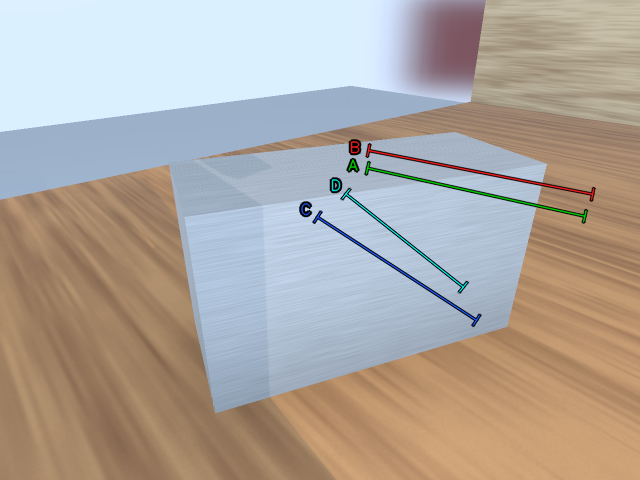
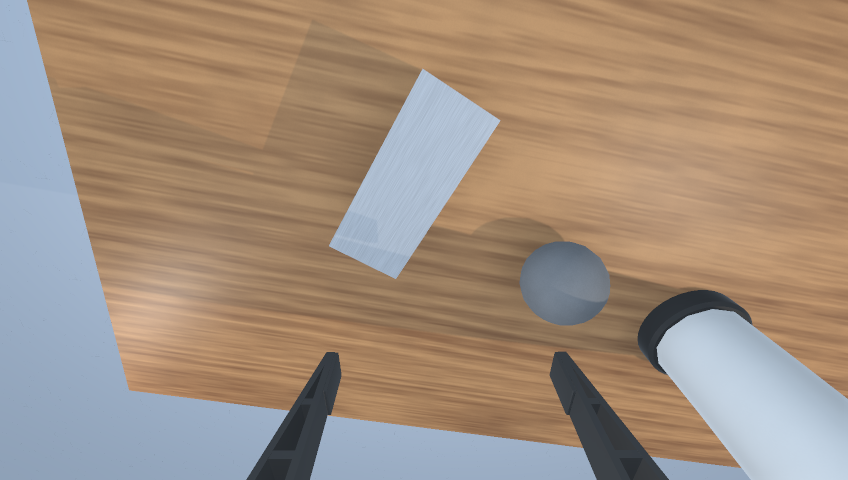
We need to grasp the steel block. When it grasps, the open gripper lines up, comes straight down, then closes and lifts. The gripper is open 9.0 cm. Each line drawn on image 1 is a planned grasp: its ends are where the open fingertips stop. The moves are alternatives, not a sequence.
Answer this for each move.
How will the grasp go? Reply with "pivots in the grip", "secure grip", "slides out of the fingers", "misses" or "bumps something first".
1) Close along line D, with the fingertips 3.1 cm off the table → pivots in the grip
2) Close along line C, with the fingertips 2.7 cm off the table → pivots in the grip
